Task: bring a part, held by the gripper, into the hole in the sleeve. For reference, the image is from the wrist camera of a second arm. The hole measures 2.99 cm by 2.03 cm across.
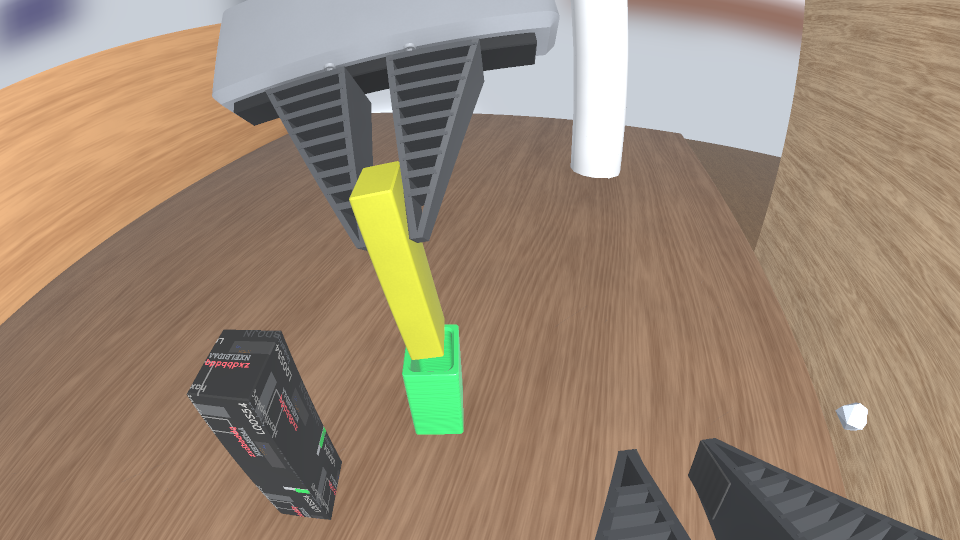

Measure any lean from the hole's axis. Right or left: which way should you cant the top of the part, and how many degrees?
Right, 8 degrees

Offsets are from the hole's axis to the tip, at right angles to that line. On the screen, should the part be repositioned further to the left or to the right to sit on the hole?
It should be repositioned further to the right.

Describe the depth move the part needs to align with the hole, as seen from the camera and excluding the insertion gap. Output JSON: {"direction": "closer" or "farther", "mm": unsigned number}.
{"direction": "farther", "mm": 6.8}

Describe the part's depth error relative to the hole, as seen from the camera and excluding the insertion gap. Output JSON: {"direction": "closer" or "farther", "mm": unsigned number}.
{"direction": "closer", "mm": 6.8}

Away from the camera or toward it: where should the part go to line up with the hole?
Away from it

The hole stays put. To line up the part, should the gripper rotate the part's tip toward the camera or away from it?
Rotate the tip 4° toward the camera.

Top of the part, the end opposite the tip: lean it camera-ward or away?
Away
